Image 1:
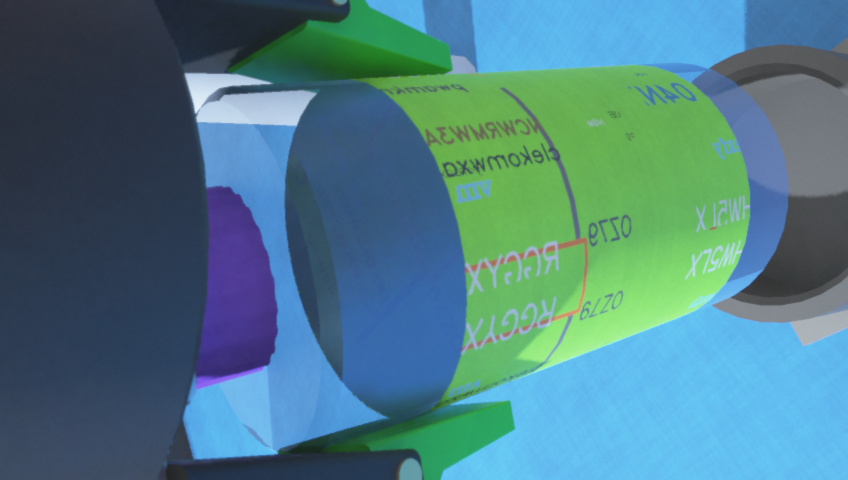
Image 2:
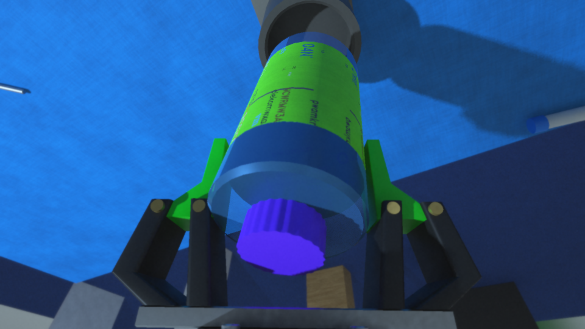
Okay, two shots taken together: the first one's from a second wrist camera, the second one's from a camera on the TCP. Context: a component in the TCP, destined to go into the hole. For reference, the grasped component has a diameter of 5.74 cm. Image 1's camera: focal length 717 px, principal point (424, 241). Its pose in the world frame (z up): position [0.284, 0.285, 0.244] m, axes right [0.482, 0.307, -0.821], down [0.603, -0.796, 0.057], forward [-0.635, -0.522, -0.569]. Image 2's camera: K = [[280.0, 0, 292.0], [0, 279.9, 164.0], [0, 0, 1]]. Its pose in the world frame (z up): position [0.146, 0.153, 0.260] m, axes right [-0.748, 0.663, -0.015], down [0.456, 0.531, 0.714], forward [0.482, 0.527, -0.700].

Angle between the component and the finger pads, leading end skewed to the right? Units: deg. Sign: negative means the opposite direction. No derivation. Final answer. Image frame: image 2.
7
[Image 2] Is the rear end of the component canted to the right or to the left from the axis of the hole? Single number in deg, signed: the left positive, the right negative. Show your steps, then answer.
Leading end at (311, 78)
50 mm back along its center line: (302, 125)
If it were straight, that would be at (314, 128)
The difference has a component of 11.2 px to the left
At about 2.0 px/mm, that's 11.2 / 2.0 = 5.6 mm
Its rear end leans asin(5.6 / 50) = 6° that way, so its leading end points to the right
Answer: 6
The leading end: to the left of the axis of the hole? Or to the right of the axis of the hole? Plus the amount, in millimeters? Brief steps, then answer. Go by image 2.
Leading end at (311, 78), hole at (309, 50)
Gap along the axis ≈ 38.5 mm
Pushed straight in, it lands at (309, 51)
Its miss has a component of 0.2 px to the left
Scale that way ≈ 1.39 px/mm
Offset = 0.2 / 1.39 = 0.1 mm
Answer: Left, 0.1 mm
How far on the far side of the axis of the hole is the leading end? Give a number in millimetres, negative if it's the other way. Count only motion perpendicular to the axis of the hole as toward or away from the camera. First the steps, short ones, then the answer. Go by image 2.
Image 2: leading end at (311, 78), hole at (309, 50)
Image 1: leading end at (673, 186), hole at (758, 186)
Let g be the gap along the axis, d the offset away from image 2's camera, and s the offset to the right in image 2
s ≈ -0.1 mm
In image 2 it looks 16.3 mm out along the axis: 0.4 g + 0.92 d = 16.3
In image 1 it looks 18.5 mm out along the axis: 0.5 g - 0.81 d + 0.29 s = 18.5
Solving: g = 38.6 mm, d = 0.9 mm
Answer: 0.9
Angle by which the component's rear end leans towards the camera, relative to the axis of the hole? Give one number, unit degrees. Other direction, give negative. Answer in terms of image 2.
2
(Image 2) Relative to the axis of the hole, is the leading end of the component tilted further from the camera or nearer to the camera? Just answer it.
Further
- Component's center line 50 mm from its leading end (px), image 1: (518, 219)
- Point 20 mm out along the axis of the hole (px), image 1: (715, 187)
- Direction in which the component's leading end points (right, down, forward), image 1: [0.81, -0.17, 0.56]
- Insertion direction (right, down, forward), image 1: [0.82, -0.06, 0.57]
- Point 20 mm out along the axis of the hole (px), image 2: (310, 63)
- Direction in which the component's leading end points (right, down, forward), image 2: [0.13, -0.69, 0.71]
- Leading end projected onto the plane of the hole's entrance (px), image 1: (762, 185)
